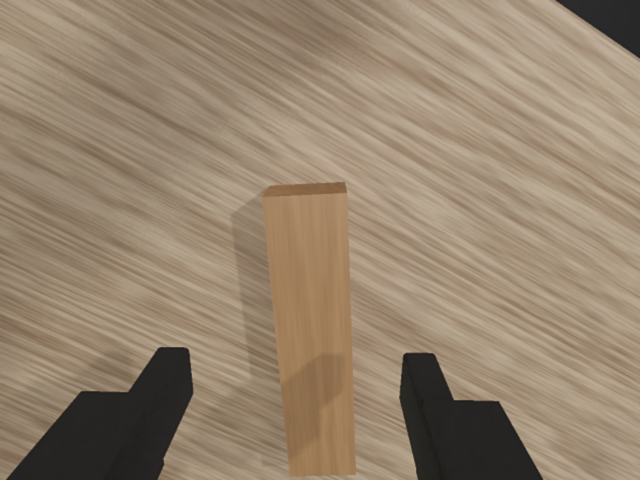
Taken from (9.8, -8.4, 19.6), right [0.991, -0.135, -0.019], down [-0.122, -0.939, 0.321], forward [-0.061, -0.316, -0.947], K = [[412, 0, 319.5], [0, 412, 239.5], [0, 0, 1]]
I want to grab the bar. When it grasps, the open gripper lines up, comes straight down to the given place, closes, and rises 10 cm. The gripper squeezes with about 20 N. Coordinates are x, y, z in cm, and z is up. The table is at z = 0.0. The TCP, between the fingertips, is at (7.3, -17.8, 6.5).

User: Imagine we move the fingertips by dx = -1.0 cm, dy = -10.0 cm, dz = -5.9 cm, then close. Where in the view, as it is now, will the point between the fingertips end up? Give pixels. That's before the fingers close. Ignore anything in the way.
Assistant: (313, 453)

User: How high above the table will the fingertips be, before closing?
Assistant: 0.6 cm

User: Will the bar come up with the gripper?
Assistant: Yes.

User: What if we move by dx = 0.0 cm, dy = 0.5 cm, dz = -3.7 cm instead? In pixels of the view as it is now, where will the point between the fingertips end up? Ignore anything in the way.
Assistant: (300, 311)

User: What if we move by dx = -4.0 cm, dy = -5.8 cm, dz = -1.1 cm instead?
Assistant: (230, 471)

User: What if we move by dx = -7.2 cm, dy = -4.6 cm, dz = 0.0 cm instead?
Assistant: (145, 479)

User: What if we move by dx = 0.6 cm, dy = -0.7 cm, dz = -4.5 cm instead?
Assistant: (318, 323)

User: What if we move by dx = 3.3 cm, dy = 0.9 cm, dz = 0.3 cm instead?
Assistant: (381, 345)

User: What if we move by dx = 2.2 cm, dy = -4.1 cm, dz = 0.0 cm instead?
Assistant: (365, 451)

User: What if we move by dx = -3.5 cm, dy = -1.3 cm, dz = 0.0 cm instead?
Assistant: (213, 408)

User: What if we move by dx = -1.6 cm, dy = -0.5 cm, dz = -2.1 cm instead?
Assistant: (264, 353)
